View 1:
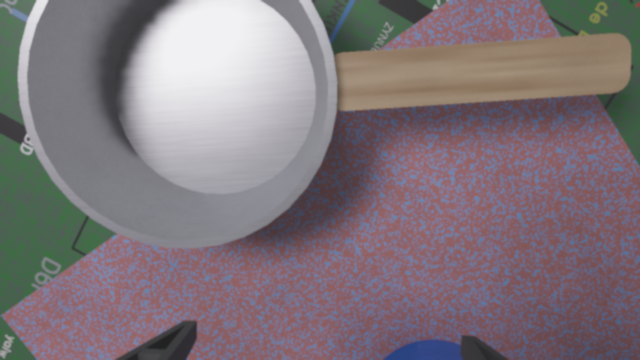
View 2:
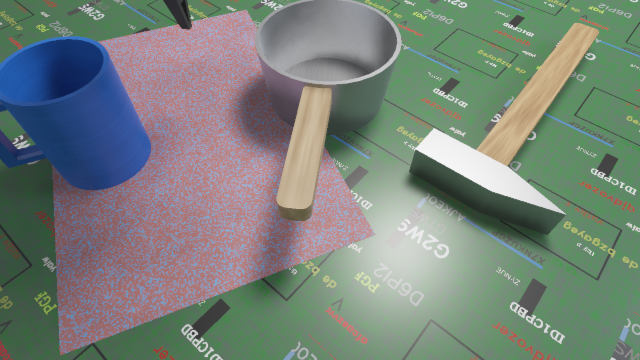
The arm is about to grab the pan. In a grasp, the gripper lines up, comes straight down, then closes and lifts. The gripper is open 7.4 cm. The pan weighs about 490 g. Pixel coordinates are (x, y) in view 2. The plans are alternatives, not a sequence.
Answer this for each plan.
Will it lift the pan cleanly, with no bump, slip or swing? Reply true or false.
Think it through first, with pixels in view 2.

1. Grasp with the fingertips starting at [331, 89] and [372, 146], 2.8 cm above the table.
Way in: clear.
The fingers overlap it by 3.5 cm from their tips.
Width at the pads: 0.7 cm
Once gripped, the pads press on it about 5° from head-on.
Weight: about 490 g
Center of mass: [326, 78], 5.1 cm horizontally from the middle of where it's gripped
The pads can hold that.
Answer: true

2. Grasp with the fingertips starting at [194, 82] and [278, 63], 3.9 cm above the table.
Way in: clear.
The fingers overlap it by 2.4 cm from their tips.
Width at the pads: 0.6 cm
Once gripped, the pads press on it about 5° from head-on.
Weight: about 490 g
Center of mass: [326, 78], 5.7 cm horizontally from the middle of where it's gripped
The pads can hold that.
Answer: true

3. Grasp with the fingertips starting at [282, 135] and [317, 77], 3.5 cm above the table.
Way in: clear.
The fingers overlap it by 2.9 cm from their tips.
Width at the pads: 0.6 cm
Once gripped, the pads press on it about 5° from head-on.
Weight: about 490 g
Center of mass: [326, 78], 5.1 cm horizontally from the middle of where it's gripped
The pads can hold that.
Answer: true

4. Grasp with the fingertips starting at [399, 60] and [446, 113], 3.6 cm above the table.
Way in: a finger hits the pan at [398, 32].
Answer: false

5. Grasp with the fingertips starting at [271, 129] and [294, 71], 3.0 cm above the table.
Way in: clear.
The fingers overlap it by 3.3 cm from their tips.
Width at the pads: 1.2 cm
Once gripped, the pads press on it about 25° from head-on.
Weight: about 490 g
Center of mass: [326, 78], 5.2 cm horizontally from the middle of where it's gripped
That's more twist than the pads can resist.
Answer: false
